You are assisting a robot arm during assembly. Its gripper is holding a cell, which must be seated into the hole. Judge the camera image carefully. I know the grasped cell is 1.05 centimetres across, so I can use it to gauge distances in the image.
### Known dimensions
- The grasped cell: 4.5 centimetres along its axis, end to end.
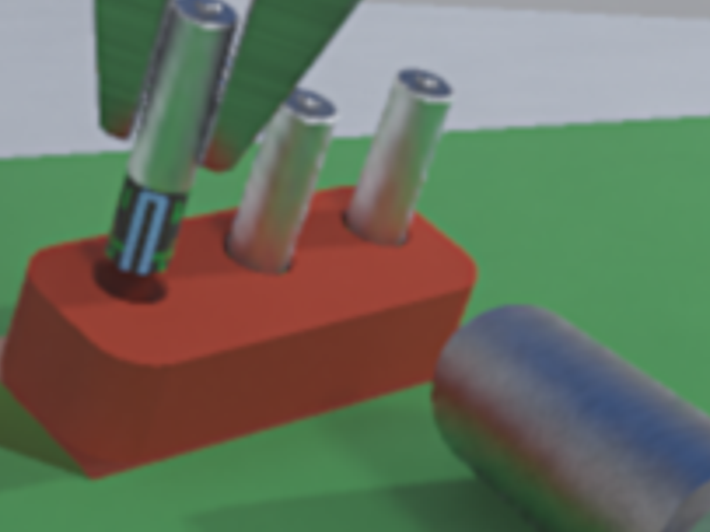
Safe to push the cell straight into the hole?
Yes. It's lined up and straight, so slide it straight in.
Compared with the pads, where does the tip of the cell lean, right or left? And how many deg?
2 deg right
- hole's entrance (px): (129, 280)
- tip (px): (137, 256)
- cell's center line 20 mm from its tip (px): (168, 146)
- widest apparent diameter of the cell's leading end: 64 px
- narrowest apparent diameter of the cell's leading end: 34 px
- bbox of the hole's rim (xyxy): [94, 259, 164, 302]
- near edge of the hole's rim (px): (123, 299)
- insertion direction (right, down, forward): [-0.27, 0.91, 0.33]
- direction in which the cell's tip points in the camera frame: [-0.24, 0.91, 0.33]
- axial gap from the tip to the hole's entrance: 5 mm
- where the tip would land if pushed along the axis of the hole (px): (129, 280)
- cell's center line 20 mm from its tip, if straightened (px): (171, 146)
